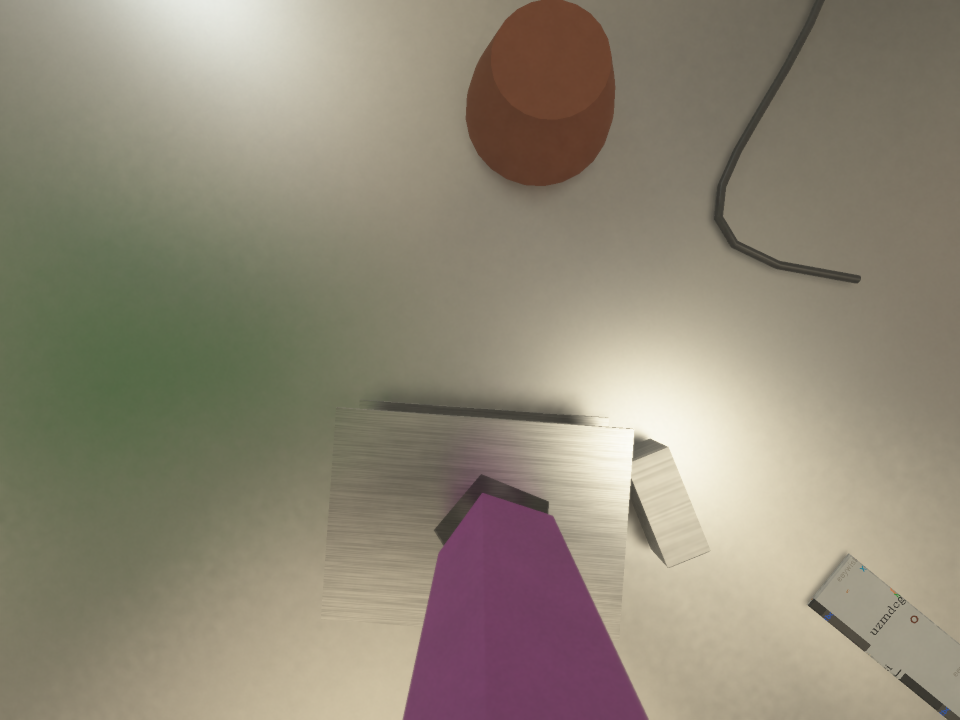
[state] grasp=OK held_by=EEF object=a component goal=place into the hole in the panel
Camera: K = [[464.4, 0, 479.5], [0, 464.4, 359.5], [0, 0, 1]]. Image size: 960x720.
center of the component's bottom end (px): (501, 553)
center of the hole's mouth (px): (496, 534)
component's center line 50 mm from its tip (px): (514, 667)
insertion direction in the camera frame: [0.00, 0.00, 1.00]
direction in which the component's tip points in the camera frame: [0.00, 0.00, 1.00]
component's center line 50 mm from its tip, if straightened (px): (514, 667)
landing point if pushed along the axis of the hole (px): (500, 544)
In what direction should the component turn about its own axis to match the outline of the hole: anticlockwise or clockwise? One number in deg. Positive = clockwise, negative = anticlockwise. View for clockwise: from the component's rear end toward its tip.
4.1
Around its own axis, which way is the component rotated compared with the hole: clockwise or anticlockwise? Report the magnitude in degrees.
anticlockwise, 4.1 degrees
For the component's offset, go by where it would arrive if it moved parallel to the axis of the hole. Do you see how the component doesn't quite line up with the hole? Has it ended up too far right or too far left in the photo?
It's ended up too far right.
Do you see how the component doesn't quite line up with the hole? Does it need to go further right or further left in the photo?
It needs to go further left.
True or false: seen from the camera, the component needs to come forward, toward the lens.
True
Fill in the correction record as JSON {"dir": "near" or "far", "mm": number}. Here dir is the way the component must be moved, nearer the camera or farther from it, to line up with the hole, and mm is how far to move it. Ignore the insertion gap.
{"dir": "near", "mm": 3.1}
